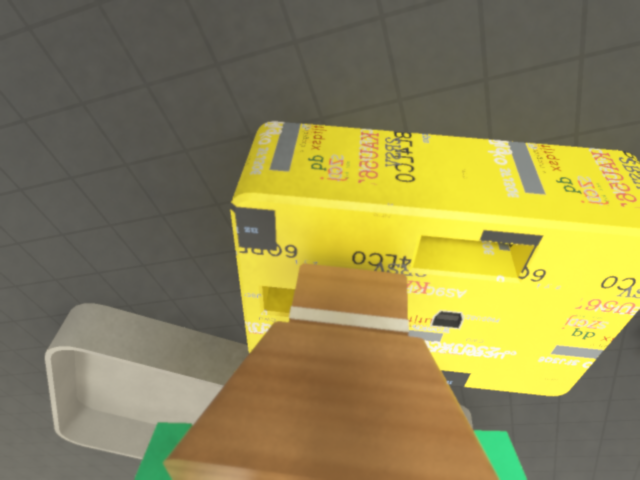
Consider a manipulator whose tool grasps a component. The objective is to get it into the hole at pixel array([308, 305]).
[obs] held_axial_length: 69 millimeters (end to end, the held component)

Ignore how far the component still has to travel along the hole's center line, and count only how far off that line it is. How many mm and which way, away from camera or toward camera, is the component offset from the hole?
17.8 mm toward the camera.
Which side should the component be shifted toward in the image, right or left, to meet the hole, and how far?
Left, 11.7 mm
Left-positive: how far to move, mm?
11.7 mm
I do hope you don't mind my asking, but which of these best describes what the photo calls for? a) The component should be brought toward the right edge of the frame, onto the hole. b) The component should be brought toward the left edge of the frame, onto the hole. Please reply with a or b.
b
